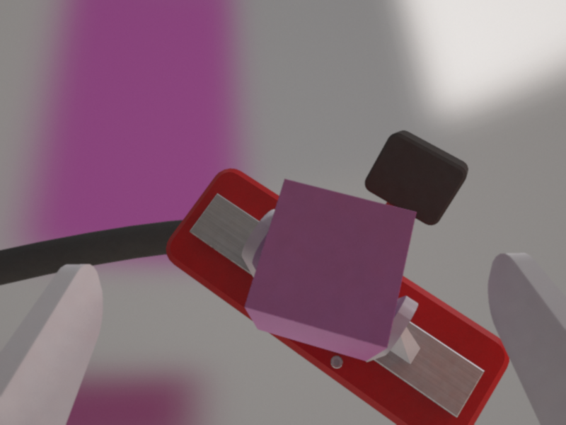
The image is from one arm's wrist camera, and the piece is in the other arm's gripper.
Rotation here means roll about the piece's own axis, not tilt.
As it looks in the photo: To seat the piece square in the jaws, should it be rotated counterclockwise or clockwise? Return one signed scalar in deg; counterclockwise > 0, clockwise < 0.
-19

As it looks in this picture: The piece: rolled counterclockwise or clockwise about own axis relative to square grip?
counterclockwise

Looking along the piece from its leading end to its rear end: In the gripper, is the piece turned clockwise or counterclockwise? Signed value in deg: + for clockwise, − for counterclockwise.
-19

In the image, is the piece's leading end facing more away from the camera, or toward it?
toward
